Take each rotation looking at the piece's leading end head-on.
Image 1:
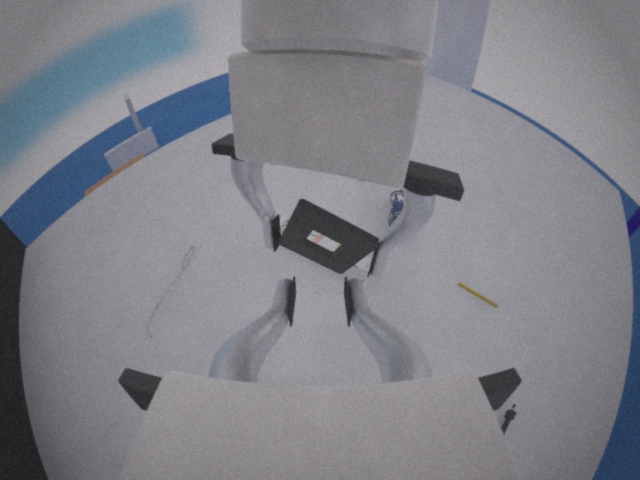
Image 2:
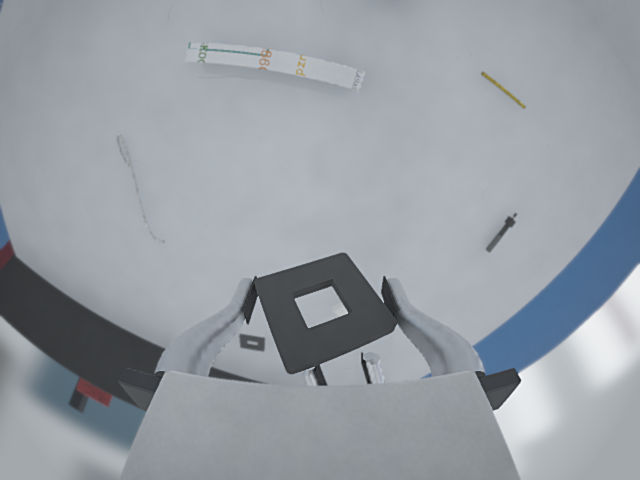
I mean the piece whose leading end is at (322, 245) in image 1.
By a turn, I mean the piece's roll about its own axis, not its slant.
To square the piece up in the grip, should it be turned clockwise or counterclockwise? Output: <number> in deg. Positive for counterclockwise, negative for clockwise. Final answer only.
23.7
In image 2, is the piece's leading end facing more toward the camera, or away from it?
Away
